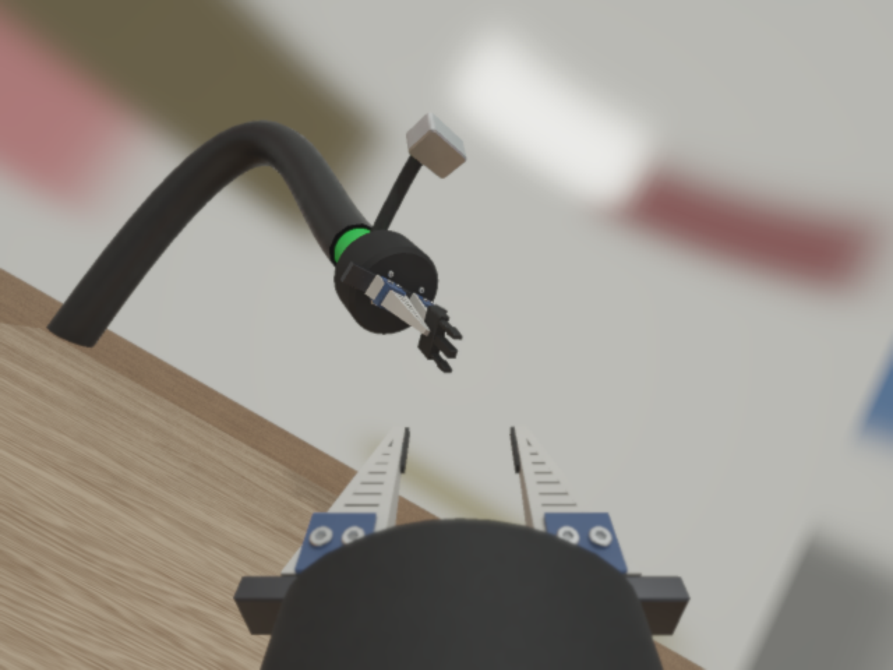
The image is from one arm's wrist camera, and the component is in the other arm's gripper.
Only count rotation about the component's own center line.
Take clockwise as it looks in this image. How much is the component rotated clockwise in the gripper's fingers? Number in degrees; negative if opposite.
-21
